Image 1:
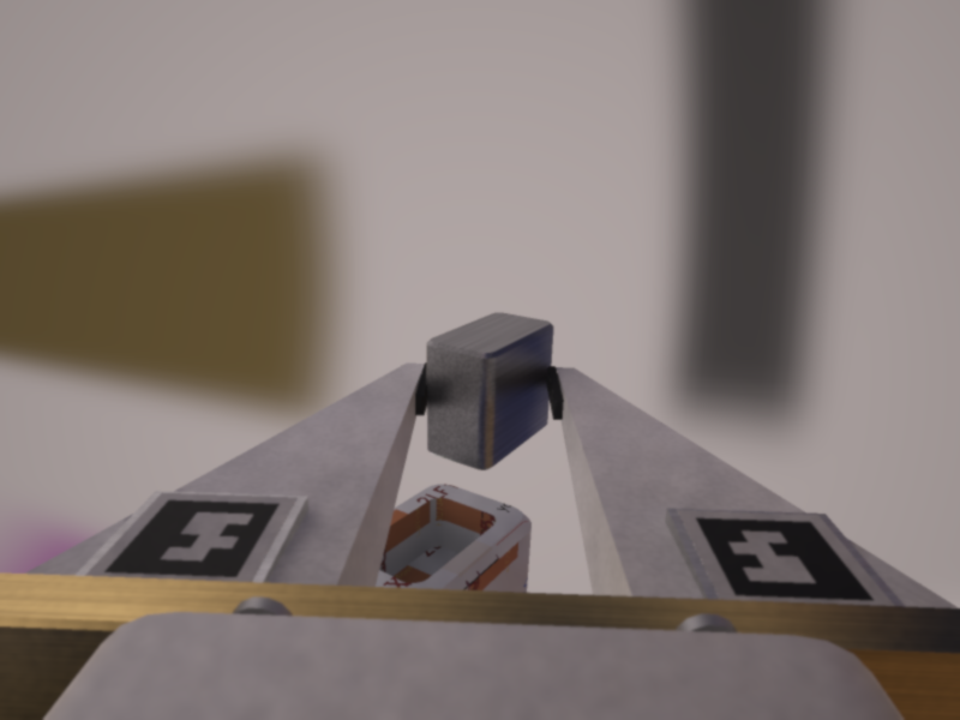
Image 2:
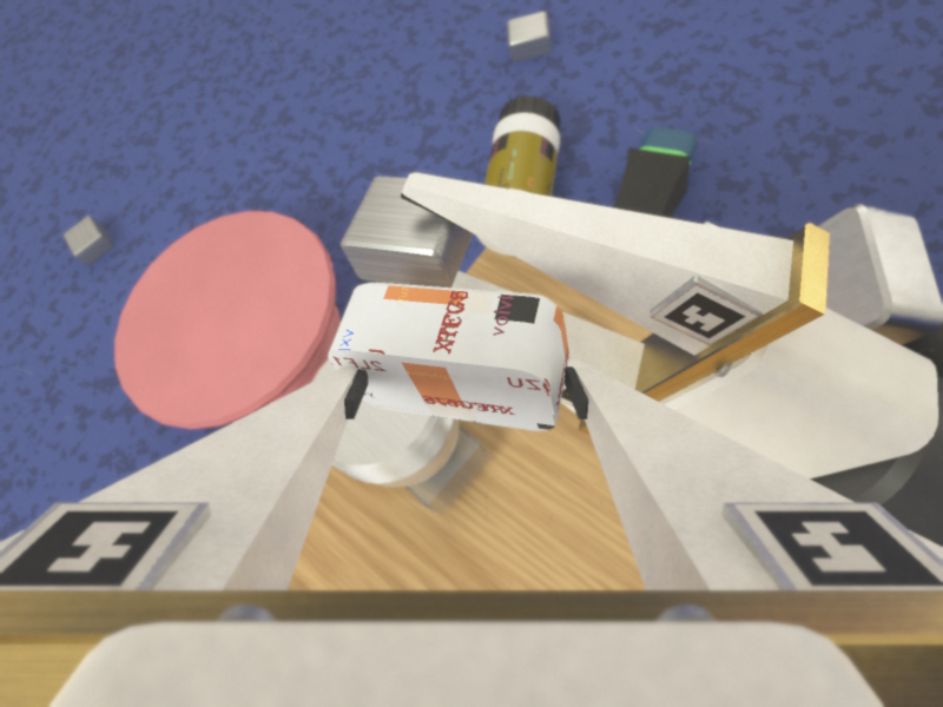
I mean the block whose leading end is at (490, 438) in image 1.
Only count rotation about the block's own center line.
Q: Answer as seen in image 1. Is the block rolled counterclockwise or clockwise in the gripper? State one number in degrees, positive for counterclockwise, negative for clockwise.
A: -31
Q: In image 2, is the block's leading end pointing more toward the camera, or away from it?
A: Toward
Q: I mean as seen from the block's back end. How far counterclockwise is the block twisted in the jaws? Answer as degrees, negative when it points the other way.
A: -31
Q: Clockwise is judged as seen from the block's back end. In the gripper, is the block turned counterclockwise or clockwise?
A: Clockwise
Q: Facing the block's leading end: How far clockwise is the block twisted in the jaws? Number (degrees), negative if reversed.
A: -31
